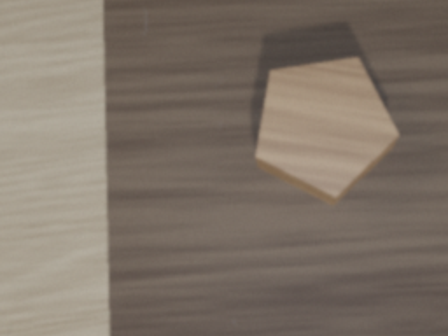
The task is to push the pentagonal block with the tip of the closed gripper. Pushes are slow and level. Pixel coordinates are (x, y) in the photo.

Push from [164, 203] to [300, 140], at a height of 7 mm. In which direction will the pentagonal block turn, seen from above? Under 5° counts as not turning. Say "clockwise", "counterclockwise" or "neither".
neither
